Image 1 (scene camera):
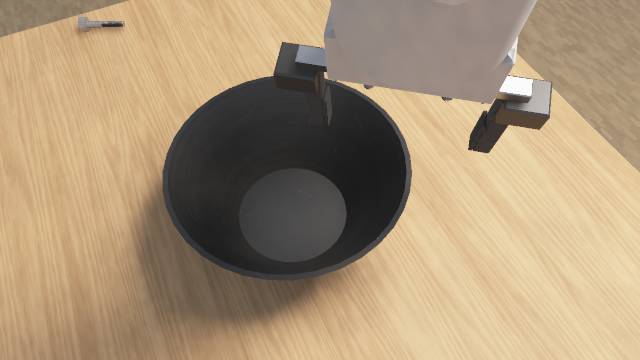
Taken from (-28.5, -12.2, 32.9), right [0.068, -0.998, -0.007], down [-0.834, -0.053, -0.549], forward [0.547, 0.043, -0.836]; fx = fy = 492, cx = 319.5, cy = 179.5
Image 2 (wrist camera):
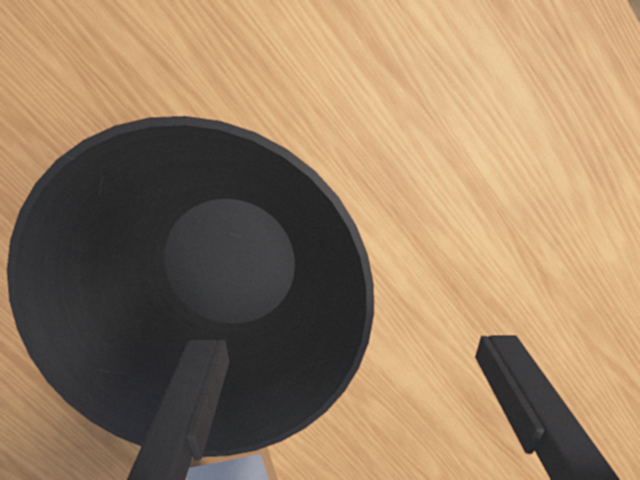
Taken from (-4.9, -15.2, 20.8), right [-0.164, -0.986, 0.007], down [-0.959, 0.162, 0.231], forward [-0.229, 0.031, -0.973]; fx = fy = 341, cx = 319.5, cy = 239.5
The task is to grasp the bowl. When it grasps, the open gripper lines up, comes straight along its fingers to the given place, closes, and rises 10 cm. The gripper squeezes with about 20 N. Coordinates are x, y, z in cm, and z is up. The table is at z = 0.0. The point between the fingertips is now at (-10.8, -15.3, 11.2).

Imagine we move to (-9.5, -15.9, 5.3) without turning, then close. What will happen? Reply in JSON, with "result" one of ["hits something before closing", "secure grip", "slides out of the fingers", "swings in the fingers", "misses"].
{"result": "swings in the fingers"}

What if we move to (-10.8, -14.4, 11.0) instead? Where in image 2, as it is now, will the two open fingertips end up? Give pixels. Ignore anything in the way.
(202, 350) and (445, 346)

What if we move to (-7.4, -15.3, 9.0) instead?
(222, 230) and (441, 226)

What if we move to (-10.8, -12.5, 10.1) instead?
(157, 343) and (381, 340)

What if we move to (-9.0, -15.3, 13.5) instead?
(186, 337) and (515, 331)

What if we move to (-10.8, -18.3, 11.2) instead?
(322, 335) and (573, 331)

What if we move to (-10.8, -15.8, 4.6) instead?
(271, 276) and (427, 274)

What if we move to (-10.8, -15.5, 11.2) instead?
(233, 349) and (482, 345)

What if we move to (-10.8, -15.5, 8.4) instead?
(250, 310) and (449, 307)
